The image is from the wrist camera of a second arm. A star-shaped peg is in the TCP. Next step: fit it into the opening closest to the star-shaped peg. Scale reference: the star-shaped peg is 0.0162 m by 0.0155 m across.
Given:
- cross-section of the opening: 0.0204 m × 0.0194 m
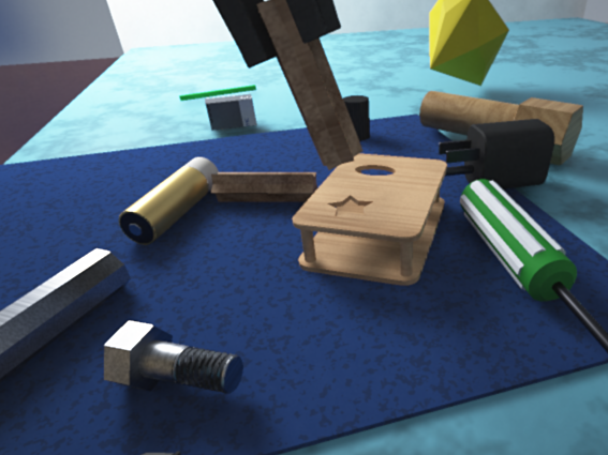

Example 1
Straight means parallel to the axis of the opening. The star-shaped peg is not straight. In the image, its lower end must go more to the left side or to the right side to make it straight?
left
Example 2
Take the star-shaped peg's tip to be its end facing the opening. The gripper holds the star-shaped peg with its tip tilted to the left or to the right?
The tip is tilted to the right.
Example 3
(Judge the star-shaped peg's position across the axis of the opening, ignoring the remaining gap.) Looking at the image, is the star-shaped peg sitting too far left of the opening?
Yes
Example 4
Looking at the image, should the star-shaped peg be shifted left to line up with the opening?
No
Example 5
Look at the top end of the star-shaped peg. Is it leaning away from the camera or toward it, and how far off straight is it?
Away from the camera, 7.9 degrees
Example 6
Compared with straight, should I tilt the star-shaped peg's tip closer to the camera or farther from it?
Farther from the camera.
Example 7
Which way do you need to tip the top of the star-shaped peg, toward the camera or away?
toward
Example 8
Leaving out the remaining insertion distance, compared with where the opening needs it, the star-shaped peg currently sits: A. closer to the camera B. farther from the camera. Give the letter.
A
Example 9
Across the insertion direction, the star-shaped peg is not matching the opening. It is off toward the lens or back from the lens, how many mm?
Toward the lens, 10.6 mm.
